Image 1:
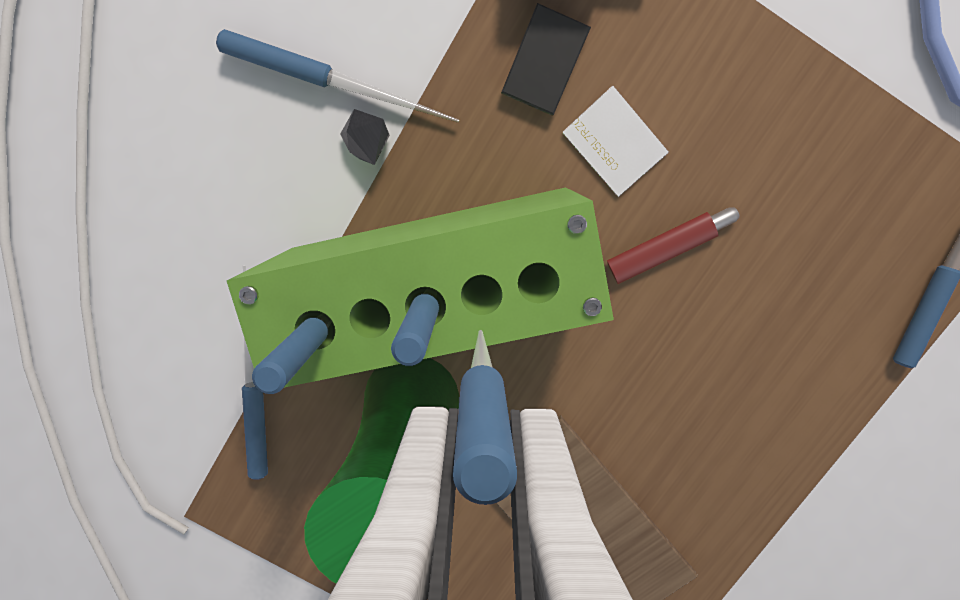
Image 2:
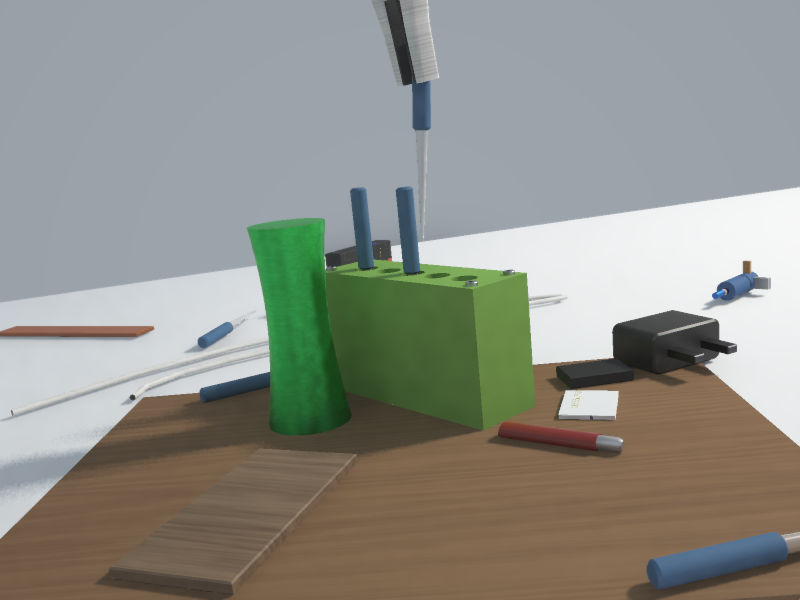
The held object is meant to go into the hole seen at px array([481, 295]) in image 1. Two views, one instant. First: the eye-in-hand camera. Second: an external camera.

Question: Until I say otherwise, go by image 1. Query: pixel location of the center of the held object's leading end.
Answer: [480, 332]

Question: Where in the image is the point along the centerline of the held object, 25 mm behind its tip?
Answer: [481, 354]

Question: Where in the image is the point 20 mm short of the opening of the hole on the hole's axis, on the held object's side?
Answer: [480, 312]

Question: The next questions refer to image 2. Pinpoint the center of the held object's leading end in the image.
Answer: [422, 241]

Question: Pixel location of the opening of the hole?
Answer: [437, 275]

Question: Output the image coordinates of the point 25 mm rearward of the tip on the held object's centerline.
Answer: [422, 185]

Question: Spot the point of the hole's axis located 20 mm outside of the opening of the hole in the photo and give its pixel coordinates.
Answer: [433, 232]

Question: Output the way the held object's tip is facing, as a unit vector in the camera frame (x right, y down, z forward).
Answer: [0.01, 0.98, 0.18]

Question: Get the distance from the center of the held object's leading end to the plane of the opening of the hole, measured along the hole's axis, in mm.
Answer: 17 mm

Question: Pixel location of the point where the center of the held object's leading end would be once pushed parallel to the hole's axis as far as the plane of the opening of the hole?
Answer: [425, 277]

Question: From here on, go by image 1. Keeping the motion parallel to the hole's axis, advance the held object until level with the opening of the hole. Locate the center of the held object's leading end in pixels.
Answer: [481, 315]

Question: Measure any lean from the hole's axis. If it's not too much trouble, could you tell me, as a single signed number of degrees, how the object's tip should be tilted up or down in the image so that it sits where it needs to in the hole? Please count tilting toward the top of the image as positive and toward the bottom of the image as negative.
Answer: +5°

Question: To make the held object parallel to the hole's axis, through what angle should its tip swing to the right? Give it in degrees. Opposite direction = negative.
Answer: +1

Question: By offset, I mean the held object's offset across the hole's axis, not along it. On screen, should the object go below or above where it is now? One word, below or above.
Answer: above

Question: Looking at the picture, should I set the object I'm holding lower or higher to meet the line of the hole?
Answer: higher

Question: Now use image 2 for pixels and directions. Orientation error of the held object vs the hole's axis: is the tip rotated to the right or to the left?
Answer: left

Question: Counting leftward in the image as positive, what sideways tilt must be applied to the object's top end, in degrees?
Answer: 5°

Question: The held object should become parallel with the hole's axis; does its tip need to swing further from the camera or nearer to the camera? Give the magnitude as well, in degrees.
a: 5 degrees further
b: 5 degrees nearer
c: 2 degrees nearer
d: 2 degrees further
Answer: d

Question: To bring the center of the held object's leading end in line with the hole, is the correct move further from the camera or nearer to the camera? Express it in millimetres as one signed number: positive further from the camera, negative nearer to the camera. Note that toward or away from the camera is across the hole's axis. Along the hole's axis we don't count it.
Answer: +3

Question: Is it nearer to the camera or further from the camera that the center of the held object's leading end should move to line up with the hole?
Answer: further
